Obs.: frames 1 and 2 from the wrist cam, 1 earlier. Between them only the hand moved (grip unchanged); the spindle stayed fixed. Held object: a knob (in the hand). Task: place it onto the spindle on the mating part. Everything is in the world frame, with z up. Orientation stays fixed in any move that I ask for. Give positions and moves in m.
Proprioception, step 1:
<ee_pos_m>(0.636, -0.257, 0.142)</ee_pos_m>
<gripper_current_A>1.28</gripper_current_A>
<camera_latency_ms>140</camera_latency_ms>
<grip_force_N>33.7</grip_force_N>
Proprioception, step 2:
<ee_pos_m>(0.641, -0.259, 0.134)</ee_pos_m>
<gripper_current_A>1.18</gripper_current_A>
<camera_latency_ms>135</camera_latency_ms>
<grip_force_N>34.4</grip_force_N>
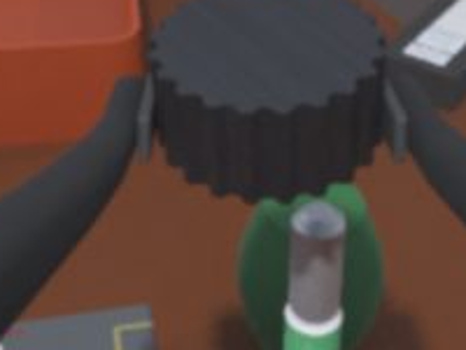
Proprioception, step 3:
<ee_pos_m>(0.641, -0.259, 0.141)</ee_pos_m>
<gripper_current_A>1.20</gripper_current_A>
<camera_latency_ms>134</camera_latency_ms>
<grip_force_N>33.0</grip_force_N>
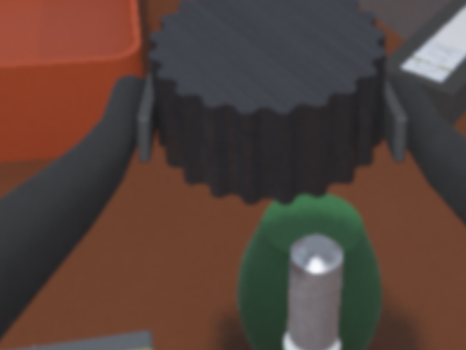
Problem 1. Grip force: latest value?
33.0 N
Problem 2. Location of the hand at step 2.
(0.641, -0.259, 0.134)
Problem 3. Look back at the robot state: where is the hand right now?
(0.641, -0.259, 0.141)
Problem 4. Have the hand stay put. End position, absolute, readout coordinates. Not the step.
(0.641, -0.259, 0.141)
